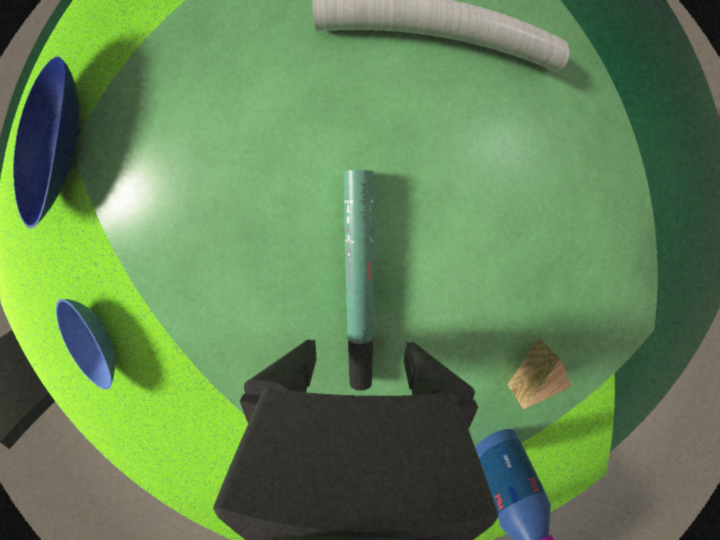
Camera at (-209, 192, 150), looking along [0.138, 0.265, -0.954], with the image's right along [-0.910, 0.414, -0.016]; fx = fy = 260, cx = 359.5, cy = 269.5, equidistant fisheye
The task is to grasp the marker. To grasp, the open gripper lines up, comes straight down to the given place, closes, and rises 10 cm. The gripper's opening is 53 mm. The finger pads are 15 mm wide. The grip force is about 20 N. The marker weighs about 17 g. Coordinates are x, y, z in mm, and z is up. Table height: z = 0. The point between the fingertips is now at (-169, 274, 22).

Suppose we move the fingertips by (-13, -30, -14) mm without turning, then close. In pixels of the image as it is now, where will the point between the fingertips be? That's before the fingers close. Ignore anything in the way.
(359, 292)

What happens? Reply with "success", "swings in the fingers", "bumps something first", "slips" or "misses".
success

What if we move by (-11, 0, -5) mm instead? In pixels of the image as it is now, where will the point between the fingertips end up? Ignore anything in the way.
(376, 340)

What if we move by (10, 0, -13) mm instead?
(347, 344)
